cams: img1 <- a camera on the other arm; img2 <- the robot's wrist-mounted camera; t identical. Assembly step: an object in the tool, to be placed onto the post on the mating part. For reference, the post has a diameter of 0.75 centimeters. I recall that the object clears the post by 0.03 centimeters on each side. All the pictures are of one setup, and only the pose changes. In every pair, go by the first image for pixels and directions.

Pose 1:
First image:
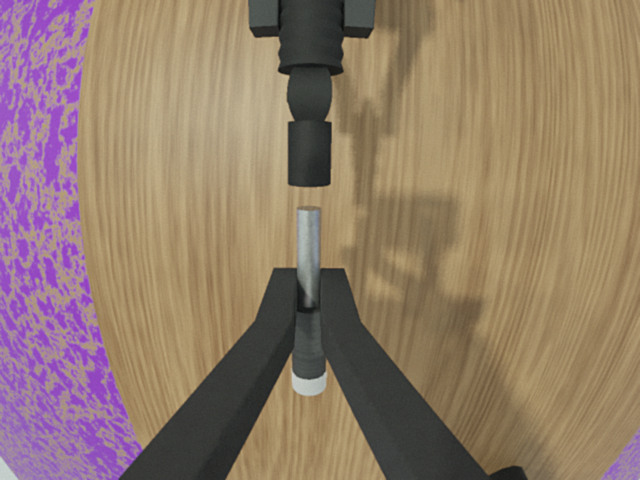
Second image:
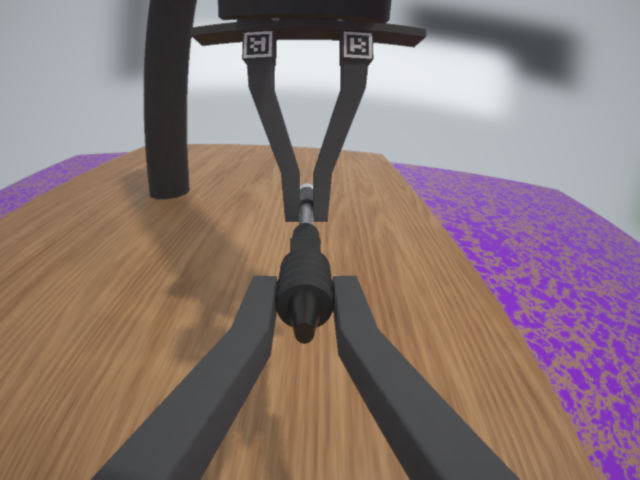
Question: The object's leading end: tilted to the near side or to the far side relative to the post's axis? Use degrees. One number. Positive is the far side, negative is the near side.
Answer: 0
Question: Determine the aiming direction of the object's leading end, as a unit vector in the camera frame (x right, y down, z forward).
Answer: [-0.01, 0.95, 0.31]

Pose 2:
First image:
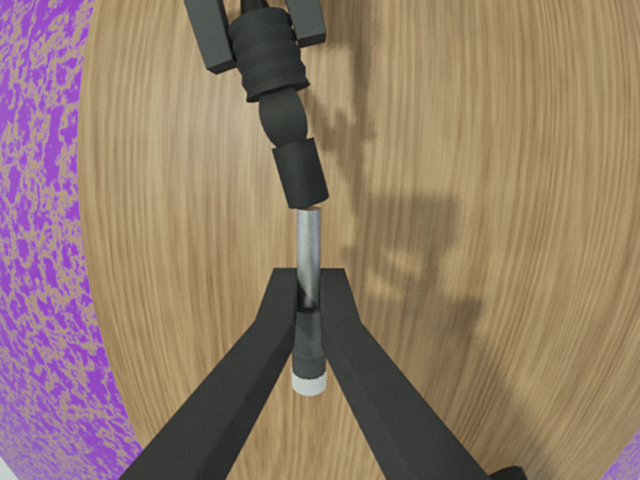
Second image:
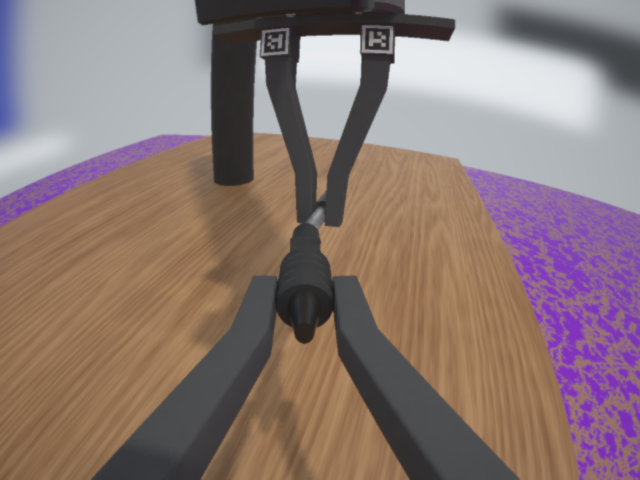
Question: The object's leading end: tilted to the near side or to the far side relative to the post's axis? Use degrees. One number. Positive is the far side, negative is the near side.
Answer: 1
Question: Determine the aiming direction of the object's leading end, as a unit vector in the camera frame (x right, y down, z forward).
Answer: [0.26, 0.91, 0.32]

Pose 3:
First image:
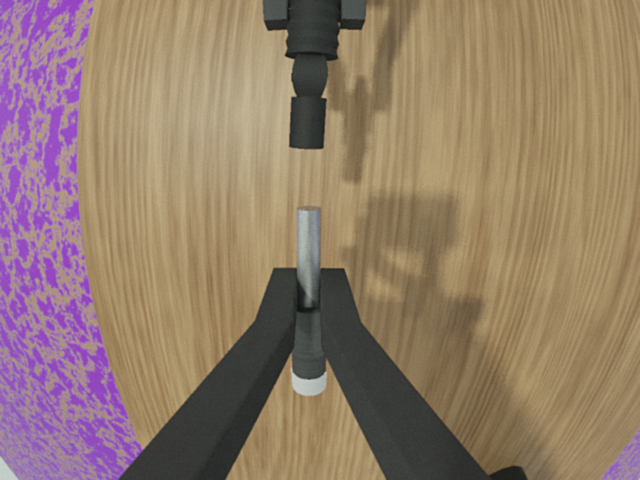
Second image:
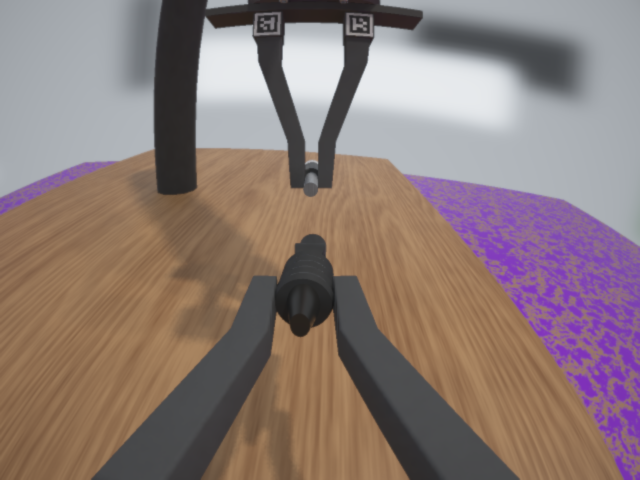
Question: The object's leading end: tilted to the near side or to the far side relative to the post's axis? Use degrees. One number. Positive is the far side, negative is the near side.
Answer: 5
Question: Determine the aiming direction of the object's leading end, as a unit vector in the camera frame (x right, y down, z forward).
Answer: [-0.06, 0.92, 0.38]
